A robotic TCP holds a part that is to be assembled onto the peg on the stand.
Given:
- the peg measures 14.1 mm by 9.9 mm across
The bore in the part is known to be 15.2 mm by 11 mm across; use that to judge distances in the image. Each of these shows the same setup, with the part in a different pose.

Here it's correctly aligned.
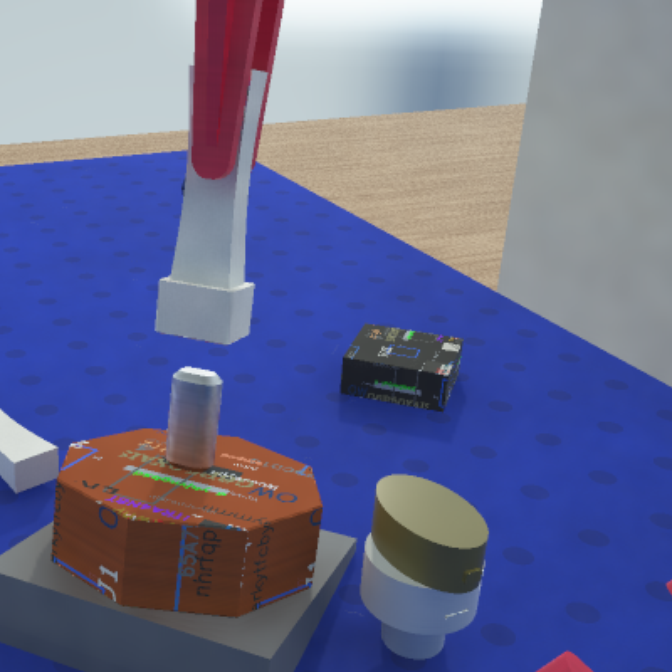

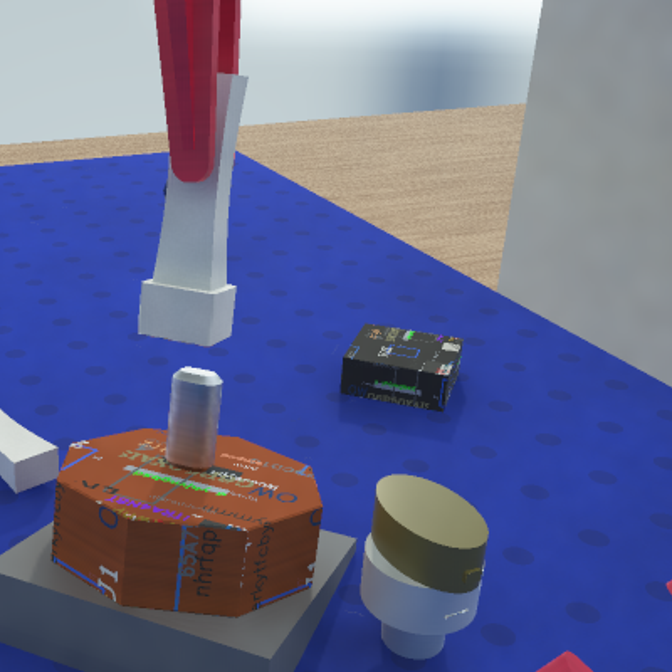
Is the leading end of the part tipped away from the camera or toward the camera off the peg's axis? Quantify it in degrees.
0°
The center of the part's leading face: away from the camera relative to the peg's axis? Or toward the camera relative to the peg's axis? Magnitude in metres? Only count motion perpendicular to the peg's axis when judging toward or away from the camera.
Away, 0.002 m
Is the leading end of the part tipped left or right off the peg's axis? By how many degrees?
0°
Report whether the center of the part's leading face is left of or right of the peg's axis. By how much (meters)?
Left, 0.005 m
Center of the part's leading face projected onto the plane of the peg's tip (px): (181, 368)
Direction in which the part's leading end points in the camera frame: [-0.08, 0.96, 0.27]
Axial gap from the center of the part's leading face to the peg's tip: 0.009 m

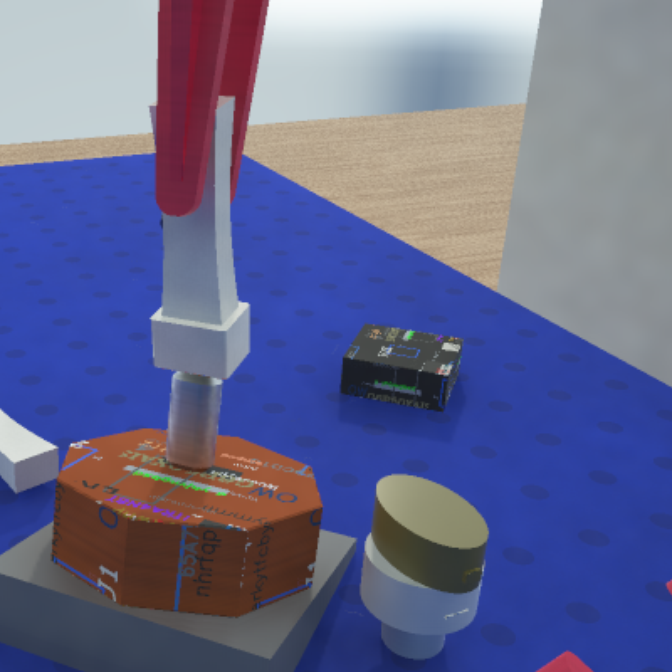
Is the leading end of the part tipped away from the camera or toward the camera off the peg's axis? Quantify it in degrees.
Away, 15°
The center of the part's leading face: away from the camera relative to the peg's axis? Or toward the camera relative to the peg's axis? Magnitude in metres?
Toward, 0.005 m
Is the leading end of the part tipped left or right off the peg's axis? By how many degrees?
Right, 7°
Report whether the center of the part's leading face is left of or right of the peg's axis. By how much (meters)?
Right, 0.001 m
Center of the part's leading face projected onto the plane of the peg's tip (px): (200, 376)
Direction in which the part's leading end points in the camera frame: [0.06, 0.87, 0.50]
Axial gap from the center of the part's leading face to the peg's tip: 0.005 m

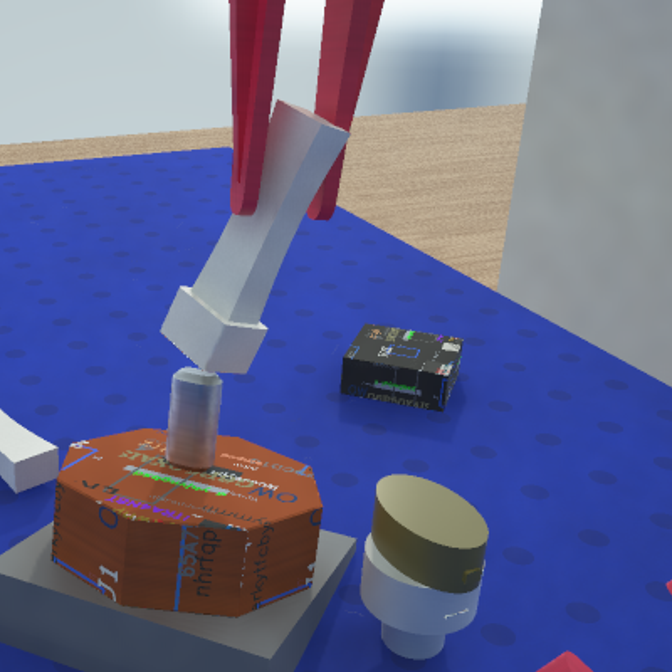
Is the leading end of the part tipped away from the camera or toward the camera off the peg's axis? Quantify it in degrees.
Away, 7°
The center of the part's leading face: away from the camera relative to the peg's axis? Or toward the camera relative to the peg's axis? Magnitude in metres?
Away, 0.002 m
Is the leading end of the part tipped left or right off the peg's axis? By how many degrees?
Left, 18°
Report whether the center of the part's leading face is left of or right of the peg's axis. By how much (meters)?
Right, 0.001 m
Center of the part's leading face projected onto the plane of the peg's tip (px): (200, 370)
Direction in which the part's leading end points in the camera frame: [-0.38, 0.85, 0.37]
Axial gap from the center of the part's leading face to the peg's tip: 0.005 m

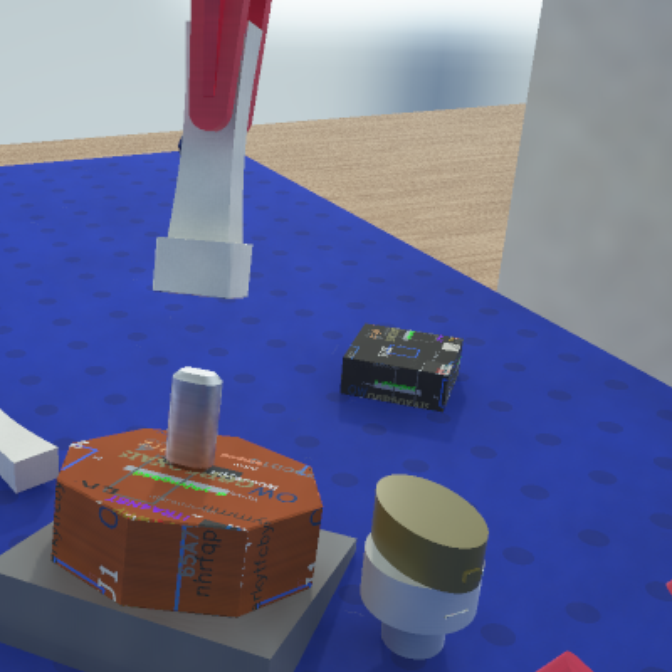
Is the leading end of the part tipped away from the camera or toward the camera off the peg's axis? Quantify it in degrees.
Toward, 7°
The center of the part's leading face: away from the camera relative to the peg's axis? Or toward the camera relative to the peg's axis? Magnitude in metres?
Toward, 0.002 m
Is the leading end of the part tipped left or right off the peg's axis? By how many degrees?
Right, 1°
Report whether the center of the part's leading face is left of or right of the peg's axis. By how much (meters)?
Left, 0.002 m
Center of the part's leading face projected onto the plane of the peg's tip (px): (192, 373)
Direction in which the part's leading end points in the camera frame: [-0.08, 0.99, 0.14]
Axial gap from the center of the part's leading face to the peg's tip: 0.022 m

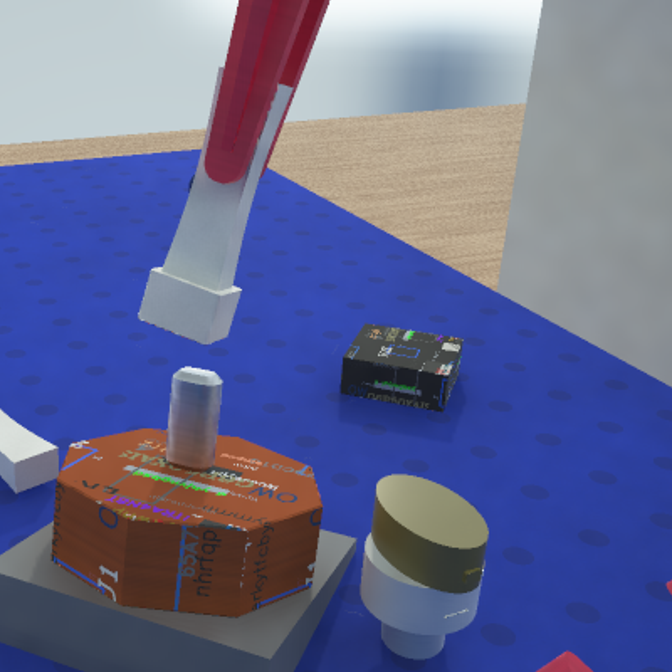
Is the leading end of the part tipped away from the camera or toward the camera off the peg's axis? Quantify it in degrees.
Away, 2°
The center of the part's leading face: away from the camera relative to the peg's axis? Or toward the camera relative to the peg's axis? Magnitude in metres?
Away, 0.005 m
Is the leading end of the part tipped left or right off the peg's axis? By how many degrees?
Left, 11°
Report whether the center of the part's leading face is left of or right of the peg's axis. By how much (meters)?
Left, 0.005 m
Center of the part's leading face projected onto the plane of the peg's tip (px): (179, 365)
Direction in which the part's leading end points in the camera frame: [-0.26, 0.92, 0.30]
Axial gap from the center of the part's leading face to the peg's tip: 0.011 m

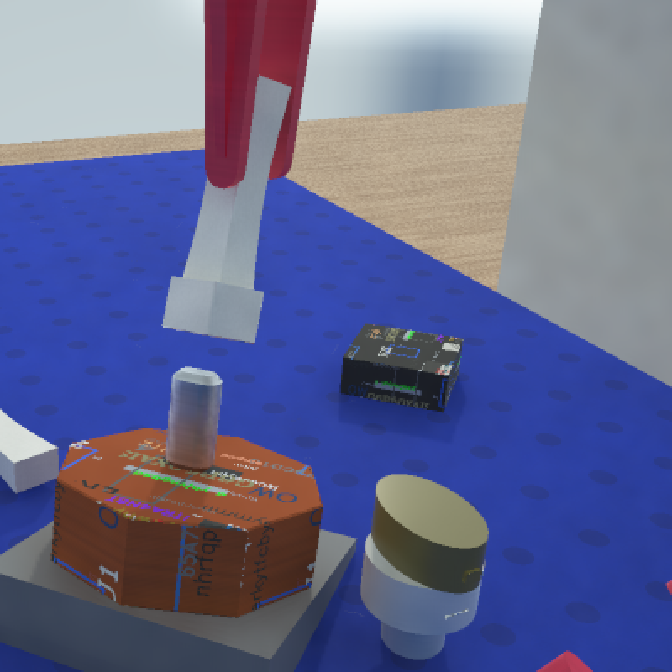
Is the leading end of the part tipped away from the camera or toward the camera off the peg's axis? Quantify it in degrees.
Toward, 12°
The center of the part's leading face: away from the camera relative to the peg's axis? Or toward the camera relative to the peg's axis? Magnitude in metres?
Away, 0.002 m
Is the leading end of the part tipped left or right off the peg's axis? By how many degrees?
Left, 5°
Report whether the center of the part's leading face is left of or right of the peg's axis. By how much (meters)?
Right, 0.002 m
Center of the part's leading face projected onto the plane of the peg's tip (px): (204, 370)
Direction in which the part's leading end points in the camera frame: [-0.18, 0.98, 0.06]
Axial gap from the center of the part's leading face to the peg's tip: 0.010 m
